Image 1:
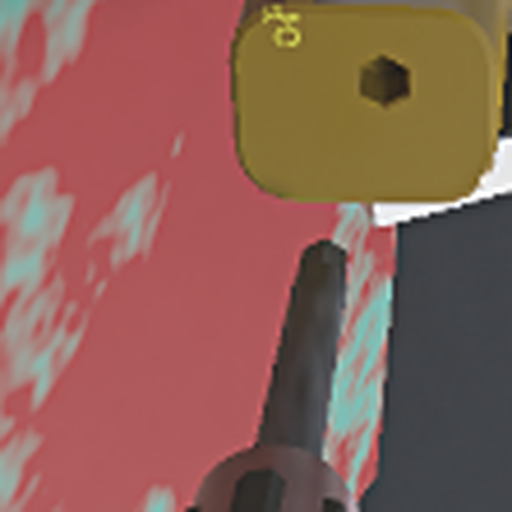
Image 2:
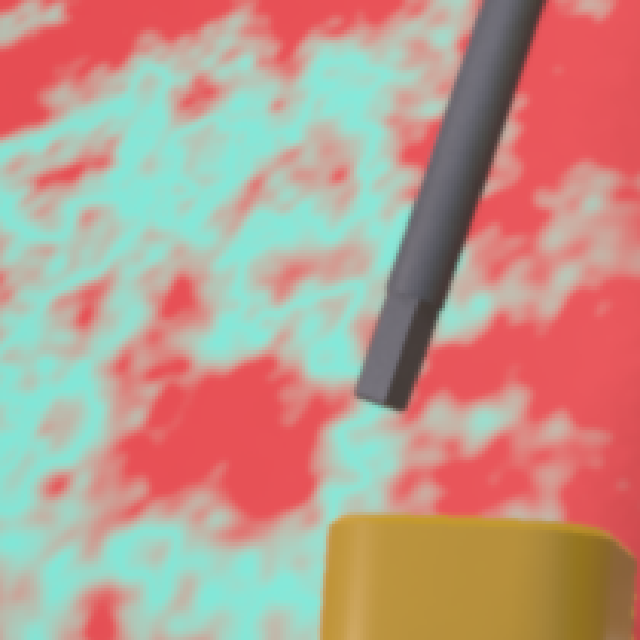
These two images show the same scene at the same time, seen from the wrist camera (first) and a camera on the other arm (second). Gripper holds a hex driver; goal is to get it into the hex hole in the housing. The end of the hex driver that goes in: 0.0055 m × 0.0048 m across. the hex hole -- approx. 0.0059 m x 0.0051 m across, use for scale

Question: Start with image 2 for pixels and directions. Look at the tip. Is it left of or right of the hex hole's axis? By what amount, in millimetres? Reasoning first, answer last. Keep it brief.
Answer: Tip at (378, 405), hex hole at (524, 534)
Gap along the axis ≈ 11.6 mm
Pushed straight in, it lands at (368, 534)
Its miss has a component of 155.3 px left
Scale that way ≈ 11.63 px/mm
Offset = 155.3 / 11.63 = 13.4 mm
Answer: 13.4 mm left

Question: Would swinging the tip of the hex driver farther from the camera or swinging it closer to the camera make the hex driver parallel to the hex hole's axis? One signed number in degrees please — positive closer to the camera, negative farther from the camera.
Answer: 8

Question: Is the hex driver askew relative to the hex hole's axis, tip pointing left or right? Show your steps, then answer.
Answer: Tip at (378, 405)
30 mm back along its center line: (484, 90)
If it were straight, that would be at (404, 85)
The difference has a component of 81.7 px right
At about 11.07 px/mm, that's 81.7 / 11.07 = 7.4 mm
Its rear end leans asin(7.4 / 30) = 14° that way, so its tip points left
Answer: left

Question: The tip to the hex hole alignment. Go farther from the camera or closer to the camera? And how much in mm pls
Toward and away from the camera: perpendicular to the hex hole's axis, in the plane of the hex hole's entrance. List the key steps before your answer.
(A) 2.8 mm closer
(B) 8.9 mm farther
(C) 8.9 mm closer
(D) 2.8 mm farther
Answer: Image 2: tip at (378, 405), hex hole at (524, 534)
Image 1: tip at (324, 262), hex hole at (382, 82)
Let g be the gap along the axis, d the offset away from image 2's camera, and s the offset to the right in image 2
s ≈ -13.3 mm
In image 2 it looks 10.7 mm out along the axis: 0.99 g - 0.1 d - 0.01 s = 10.7
In image 1 it looks -2.3 mm across the axis (right is positive): -0.9 d - 0.43 s = -2.3
Solving: g = 11.6 mm, d = 8.9 mm
Answer: C
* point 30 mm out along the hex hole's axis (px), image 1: (354, 224)
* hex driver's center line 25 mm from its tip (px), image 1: (311, 331)
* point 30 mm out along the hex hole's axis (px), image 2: (547, 190)
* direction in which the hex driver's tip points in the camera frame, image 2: [-0.31, 0.95, -0.02]
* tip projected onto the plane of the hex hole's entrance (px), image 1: (336, 207)

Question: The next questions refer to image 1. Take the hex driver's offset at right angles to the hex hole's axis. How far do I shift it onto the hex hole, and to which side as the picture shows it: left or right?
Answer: 2.1 mm to the right

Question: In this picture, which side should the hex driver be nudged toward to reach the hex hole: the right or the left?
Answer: It should be nudged toward the right.
